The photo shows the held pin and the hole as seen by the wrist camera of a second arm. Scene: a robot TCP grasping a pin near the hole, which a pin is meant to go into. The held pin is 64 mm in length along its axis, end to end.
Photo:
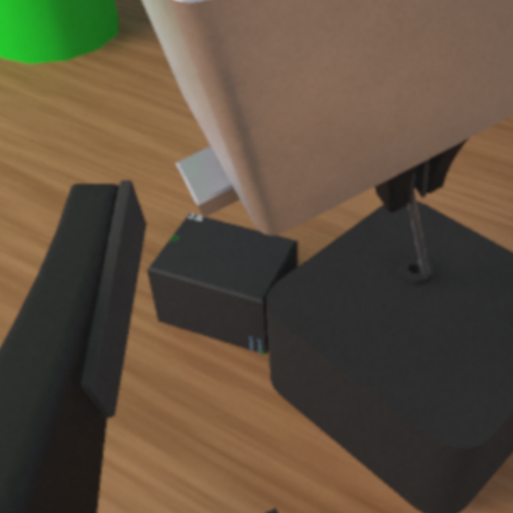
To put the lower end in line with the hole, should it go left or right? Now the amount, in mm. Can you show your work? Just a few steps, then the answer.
Lower end at (426, 278), hole at (415, 267)
Gap along the axis ≈ 0.2 mm
Pushed straight in, it lands at (426, 278)
Its miss has a component of 12.5 px right
Scale that way ≈ 3.38 px/mm
Offset = 12.5 / 3.38 = 3.7 mm
=> left, 3.7 mm
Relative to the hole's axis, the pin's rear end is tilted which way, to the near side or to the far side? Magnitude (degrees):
near side, 8°
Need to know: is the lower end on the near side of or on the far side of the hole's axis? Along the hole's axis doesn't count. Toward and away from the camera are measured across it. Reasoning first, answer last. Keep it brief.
Lower end at (426, 278), hole at (415, 267)
Gap along the axis ≈ 0.2 mm
Pushed straight in, it lands at (426, 278)
Its miss has a component of 9.0 px to the near side
Scale that way ≈ 2.34 px/mm
Offset = 9.0 / 2.34 = 3.8 mm
=> near side
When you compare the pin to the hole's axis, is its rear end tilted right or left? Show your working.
Lower end at (426, 278)
30 mm back along its center line: (413, 210)
If it were straight, that would be at (440, 201)
The difference has a component of 24.6 px left
At about 3.79 px/mm, that's 24.6 / 3.79 = 6.5 mm
Its rear end leans asin(6.5 / 30) = 13° that way, so its lower end points right
=> left
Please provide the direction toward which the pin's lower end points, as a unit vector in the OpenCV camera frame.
[0.27, 0.64, 0.72]
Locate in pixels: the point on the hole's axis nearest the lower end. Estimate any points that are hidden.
(415, 267)
